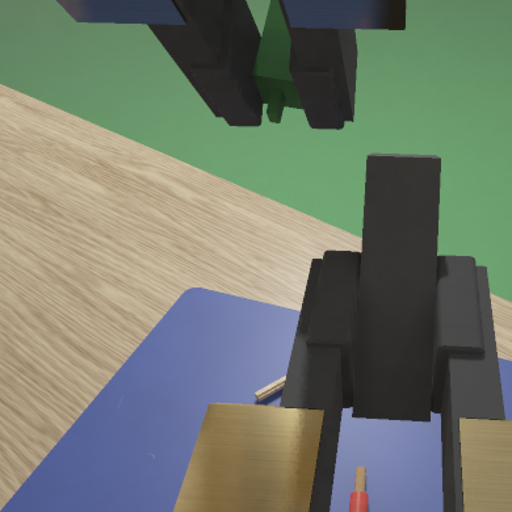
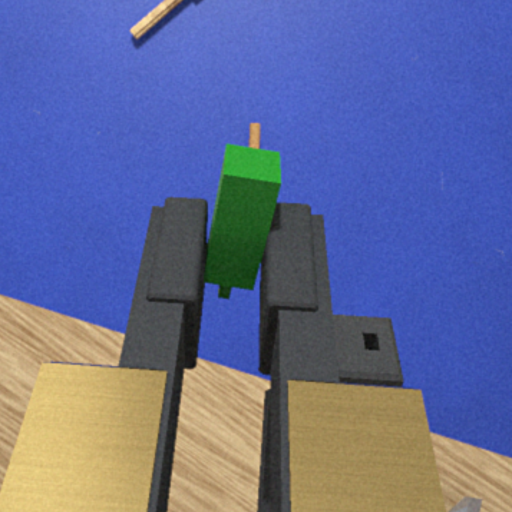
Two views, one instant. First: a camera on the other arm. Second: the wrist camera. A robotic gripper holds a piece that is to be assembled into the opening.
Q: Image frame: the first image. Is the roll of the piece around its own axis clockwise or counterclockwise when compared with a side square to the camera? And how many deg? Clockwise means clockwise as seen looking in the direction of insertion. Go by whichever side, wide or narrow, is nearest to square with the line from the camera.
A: Hard to tell from this view: probably between 34° clockwise and 1° clockwise. A closer look or another angle would help.
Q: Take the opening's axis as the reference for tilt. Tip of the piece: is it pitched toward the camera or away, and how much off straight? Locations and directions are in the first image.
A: Toward, 3°
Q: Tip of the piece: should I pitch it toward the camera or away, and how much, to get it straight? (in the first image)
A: Away, 3°
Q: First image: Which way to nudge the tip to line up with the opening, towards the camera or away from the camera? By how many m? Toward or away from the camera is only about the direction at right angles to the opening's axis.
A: Towards, 0.0043 m
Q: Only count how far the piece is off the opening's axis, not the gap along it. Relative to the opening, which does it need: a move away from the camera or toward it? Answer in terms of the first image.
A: toward
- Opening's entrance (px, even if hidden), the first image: [412, 169]
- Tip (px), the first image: [273, 118]
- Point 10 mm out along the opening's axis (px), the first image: [414, 125]
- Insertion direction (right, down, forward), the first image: [-0.05, 0.99, -0.11]
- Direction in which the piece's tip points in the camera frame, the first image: [-0.19, 0.97, -0.17]
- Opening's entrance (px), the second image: [371, 341]
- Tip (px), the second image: [223, 292]
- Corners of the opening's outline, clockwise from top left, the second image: [362, 332], [377, 333], [380, 350], [365, 349]
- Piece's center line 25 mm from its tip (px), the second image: [247, 187]
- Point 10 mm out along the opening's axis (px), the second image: [381, 307]
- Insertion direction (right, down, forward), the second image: [0.01, 0.74, 0.67]
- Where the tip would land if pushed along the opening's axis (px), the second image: [222, 328]
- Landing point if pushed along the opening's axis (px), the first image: [269, 165]
